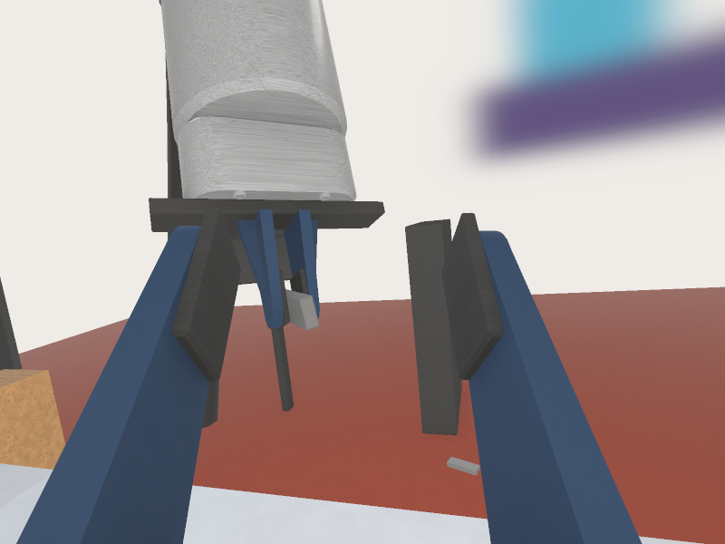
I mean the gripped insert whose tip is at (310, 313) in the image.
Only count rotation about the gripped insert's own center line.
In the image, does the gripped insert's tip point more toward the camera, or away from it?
Toward

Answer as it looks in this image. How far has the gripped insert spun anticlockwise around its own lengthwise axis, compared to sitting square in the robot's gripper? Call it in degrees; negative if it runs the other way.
11

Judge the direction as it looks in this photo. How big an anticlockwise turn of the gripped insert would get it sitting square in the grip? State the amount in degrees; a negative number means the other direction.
-11
